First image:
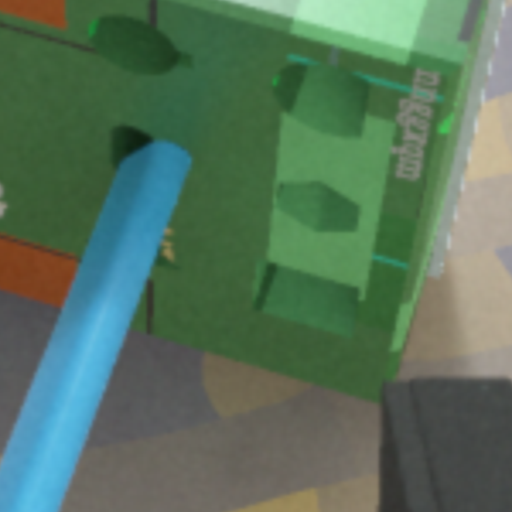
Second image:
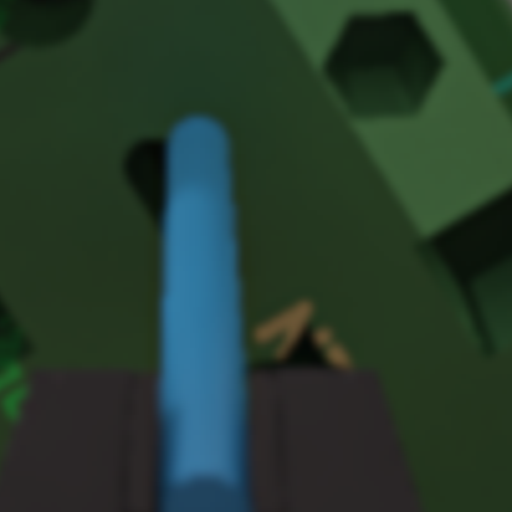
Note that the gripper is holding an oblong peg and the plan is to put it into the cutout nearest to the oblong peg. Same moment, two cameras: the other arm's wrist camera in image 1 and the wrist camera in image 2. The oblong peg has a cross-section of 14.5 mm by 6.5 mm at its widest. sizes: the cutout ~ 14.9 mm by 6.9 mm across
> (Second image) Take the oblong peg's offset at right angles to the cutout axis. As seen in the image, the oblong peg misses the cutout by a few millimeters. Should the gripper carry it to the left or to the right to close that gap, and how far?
To the left, 3.0 mm

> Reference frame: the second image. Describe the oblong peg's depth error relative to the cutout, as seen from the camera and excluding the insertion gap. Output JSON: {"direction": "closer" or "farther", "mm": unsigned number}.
{"direction": "closer", "mm": 2.0}

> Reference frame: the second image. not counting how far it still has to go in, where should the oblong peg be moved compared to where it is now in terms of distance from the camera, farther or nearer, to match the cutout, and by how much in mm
farther, 2.0 mm

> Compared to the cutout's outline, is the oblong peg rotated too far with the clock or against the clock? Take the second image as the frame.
with

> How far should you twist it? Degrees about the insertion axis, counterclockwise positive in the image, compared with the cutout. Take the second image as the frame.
+32

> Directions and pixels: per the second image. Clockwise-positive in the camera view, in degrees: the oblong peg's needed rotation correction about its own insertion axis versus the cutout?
-32°
